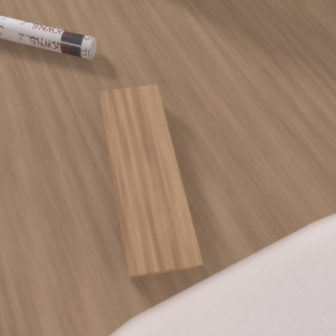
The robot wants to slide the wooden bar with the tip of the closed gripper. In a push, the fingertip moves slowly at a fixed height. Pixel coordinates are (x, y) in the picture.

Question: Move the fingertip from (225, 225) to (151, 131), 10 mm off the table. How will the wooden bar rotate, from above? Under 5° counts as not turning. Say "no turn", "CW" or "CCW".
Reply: CCW
